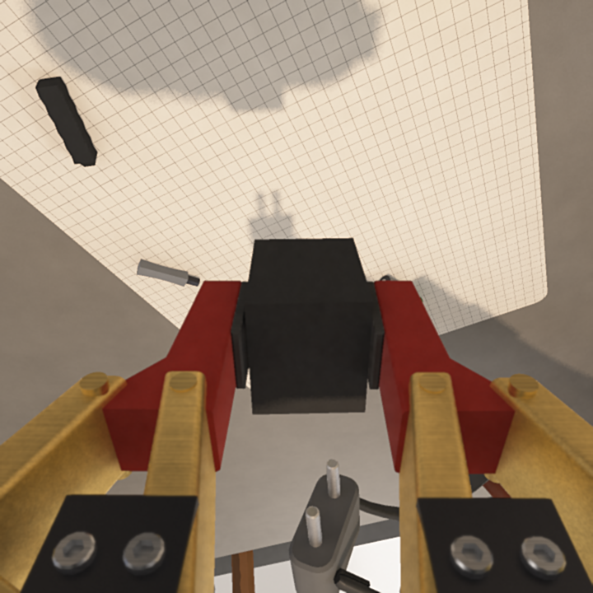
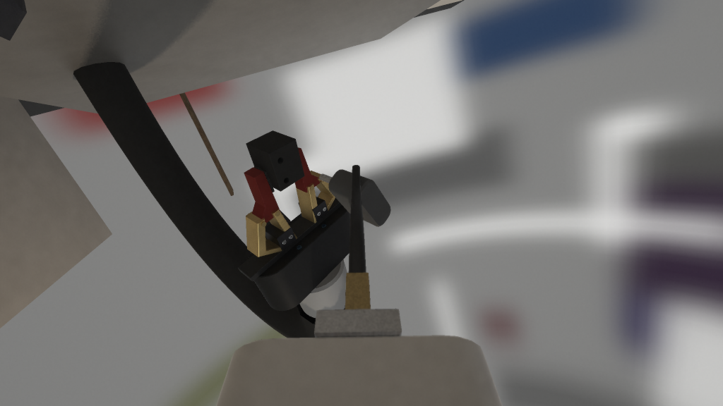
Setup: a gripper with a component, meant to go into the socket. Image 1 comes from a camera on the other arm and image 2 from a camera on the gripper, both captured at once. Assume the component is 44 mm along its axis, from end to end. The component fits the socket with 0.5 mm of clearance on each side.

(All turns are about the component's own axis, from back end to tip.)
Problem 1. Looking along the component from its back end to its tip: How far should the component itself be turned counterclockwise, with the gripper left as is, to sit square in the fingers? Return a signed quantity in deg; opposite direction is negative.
-29
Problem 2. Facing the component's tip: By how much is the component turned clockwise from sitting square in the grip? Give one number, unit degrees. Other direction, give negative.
29
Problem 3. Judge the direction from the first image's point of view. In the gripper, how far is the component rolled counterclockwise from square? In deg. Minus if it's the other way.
-29
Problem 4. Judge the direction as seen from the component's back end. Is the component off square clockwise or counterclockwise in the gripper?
Counterclockwise
